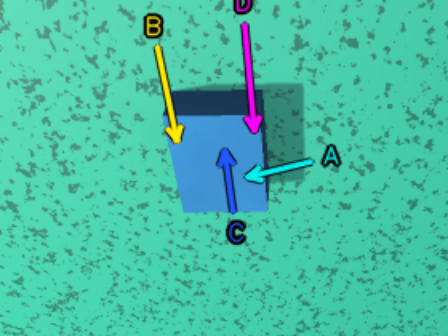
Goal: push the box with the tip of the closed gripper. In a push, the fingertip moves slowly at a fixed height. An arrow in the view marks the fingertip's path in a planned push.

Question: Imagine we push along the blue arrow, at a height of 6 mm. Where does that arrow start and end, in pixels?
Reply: From (233, 211) to (224, 151)

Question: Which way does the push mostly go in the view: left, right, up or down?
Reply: up

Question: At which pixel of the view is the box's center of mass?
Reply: (221, 153)

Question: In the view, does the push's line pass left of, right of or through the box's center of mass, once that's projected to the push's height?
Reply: Through it

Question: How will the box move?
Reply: It slides along with almost no turn.
